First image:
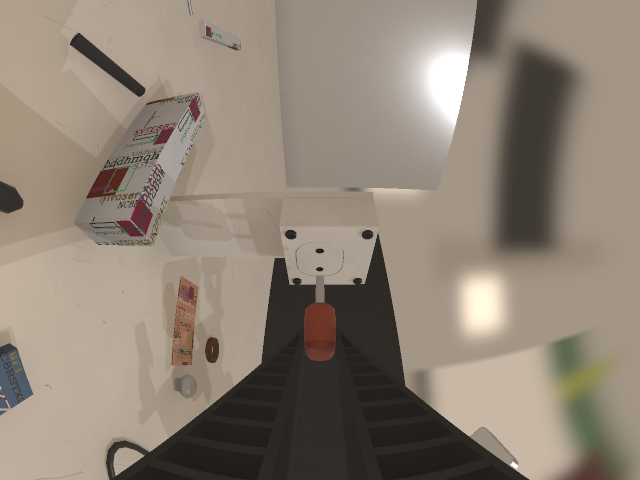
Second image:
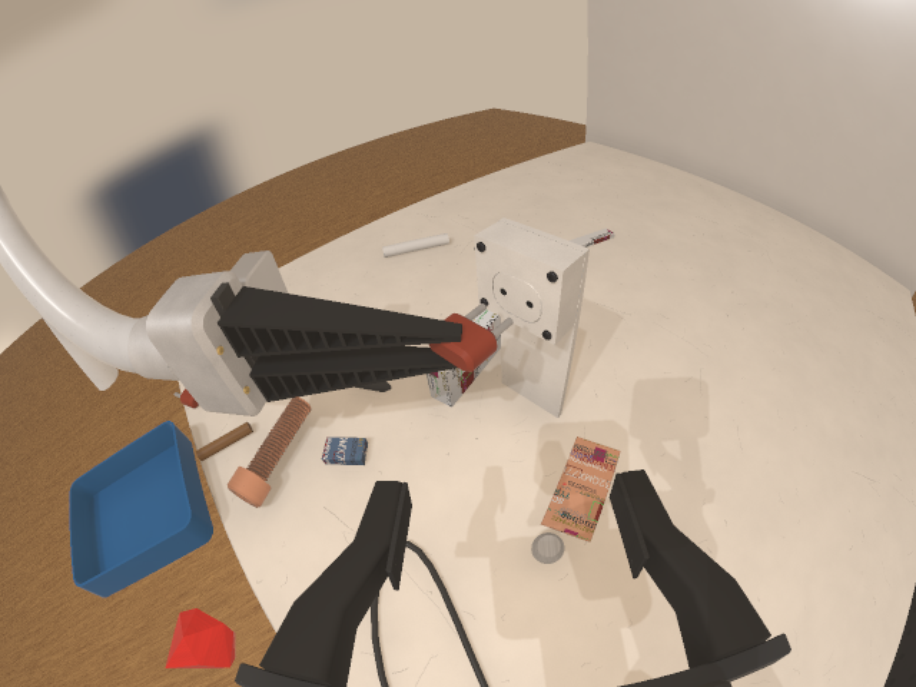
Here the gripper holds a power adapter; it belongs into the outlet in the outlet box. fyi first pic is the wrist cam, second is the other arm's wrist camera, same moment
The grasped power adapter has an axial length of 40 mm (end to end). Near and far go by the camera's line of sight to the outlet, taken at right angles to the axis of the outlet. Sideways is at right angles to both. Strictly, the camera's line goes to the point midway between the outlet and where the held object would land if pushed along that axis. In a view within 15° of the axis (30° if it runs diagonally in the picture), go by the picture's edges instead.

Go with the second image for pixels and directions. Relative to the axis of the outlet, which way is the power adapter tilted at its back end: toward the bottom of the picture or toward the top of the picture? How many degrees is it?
0°
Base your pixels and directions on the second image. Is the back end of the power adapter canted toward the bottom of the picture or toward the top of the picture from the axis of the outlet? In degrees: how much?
0°
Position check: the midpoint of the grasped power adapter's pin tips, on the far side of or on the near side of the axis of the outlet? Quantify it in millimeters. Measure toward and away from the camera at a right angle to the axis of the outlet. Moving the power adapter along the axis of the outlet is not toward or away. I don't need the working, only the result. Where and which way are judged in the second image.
near side, 0.1 mm
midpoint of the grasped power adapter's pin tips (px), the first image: x=320, y=285
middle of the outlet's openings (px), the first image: x=319, y=260
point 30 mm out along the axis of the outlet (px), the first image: x=319, y=306
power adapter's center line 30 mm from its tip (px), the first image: x=320, y=336
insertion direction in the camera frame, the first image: [0.00, -0.77, 0.64]
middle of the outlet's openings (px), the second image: x=516, y=297
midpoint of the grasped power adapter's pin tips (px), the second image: x=497, y=313
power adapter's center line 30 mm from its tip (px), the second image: x=459, y=343
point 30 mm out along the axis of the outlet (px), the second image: x=481, y=325
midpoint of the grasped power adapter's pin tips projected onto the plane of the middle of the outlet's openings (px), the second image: x=516, y=297
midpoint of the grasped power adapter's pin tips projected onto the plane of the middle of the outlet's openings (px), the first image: x=320, y=260
